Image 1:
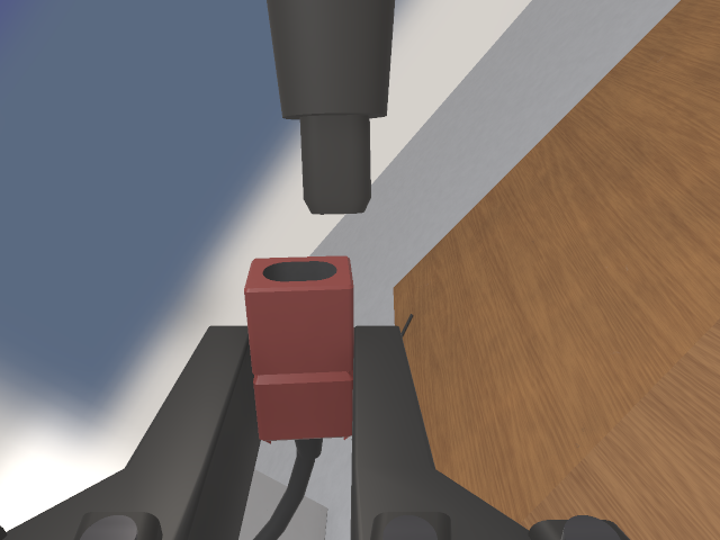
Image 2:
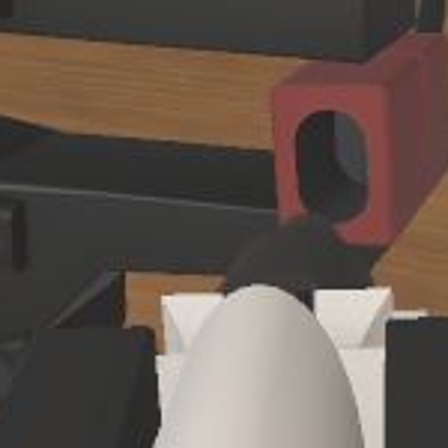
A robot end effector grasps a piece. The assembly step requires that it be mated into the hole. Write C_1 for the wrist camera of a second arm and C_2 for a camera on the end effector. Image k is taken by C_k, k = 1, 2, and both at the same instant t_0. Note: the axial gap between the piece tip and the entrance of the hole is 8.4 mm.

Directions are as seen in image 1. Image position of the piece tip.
[337, 212]
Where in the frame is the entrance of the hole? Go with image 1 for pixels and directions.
[300, 270]
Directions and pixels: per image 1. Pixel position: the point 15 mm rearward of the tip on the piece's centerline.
[334, 97]
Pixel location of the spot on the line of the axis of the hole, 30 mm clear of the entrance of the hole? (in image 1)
[287, 39]
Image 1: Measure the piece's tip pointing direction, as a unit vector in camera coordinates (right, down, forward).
[0.02, 0.98, 0.20]
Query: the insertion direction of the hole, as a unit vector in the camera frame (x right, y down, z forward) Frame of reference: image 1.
[0.00, 0.91, 0.42]
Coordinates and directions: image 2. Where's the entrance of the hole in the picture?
[331, 167]
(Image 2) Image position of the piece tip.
[310, 257]
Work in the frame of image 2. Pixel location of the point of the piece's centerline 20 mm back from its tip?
[293, 349]
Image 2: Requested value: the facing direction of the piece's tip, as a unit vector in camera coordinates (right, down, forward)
[-0.01, -0.29, 0.96]
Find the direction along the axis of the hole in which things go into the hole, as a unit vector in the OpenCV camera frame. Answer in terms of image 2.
[0.22, -0.30, 0.93]
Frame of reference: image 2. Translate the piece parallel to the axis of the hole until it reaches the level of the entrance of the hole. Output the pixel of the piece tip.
[338, 227]
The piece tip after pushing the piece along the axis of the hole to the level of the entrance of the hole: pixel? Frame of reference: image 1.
[339, 268]
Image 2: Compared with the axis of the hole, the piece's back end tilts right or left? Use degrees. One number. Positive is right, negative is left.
14
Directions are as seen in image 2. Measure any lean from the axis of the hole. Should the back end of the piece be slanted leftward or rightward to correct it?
It should be slanted leftward.
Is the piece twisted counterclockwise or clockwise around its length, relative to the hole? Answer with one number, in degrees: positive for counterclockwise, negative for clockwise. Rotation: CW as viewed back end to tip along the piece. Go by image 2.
-1
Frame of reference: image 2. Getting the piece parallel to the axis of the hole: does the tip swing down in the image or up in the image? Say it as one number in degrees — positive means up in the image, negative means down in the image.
1
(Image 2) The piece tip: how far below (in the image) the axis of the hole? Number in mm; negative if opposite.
5.5
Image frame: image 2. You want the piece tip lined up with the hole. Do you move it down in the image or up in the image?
Up
